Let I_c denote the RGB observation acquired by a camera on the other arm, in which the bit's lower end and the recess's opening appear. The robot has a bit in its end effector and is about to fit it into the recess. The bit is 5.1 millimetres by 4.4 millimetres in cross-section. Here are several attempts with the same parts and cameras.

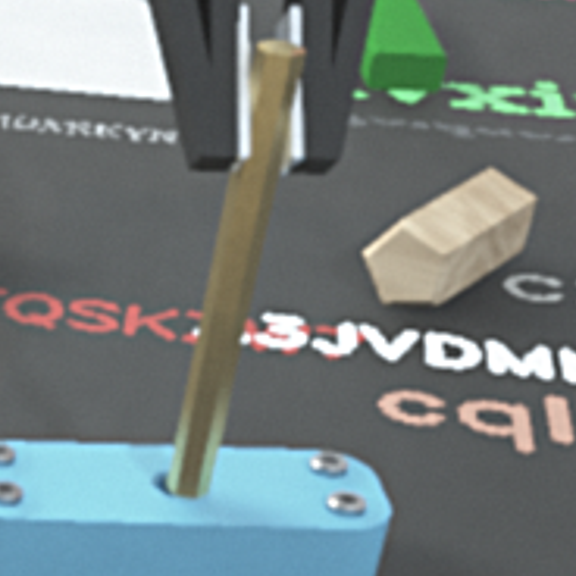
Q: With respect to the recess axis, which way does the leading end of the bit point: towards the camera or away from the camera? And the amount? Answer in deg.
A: 2 deg towards

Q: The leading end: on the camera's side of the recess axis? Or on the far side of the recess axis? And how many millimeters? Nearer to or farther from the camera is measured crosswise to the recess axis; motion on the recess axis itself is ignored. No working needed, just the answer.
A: 4.1 mm to the camera's side

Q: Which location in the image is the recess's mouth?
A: (178, 483)

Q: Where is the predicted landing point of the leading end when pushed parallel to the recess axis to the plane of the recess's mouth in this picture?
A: (185, 500)

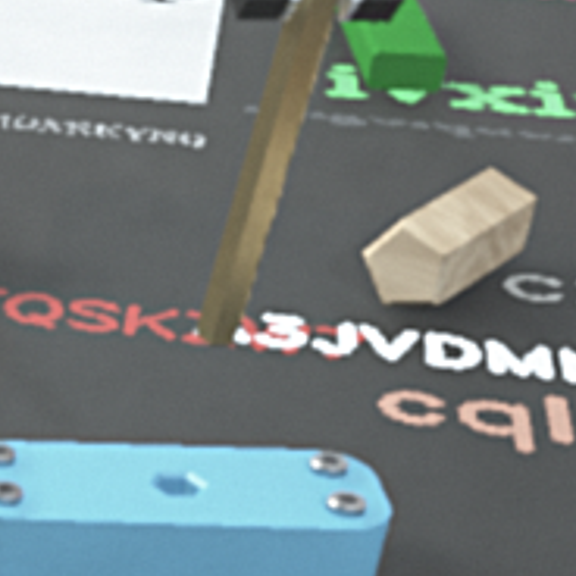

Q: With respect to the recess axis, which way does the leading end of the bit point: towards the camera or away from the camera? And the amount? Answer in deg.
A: 9 deg away

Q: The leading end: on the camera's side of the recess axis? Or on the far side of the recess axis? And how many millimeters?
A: 1.6 mm to the camera's side

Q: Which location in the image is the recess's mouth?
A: (178, 483)

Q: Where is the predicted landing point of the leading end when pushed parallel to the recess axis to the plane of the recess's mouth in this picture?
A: (186, 490)

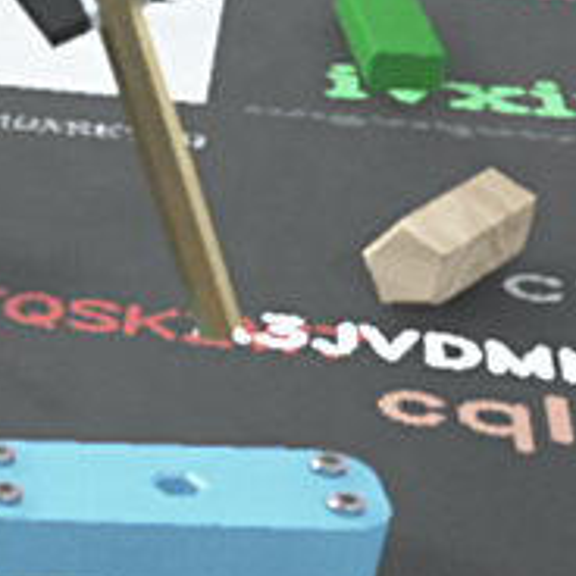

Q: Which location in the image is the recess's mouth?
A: (178, 483)

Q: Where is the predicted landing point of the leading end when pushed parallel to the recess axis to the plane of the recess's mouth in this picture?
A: (192, 483)
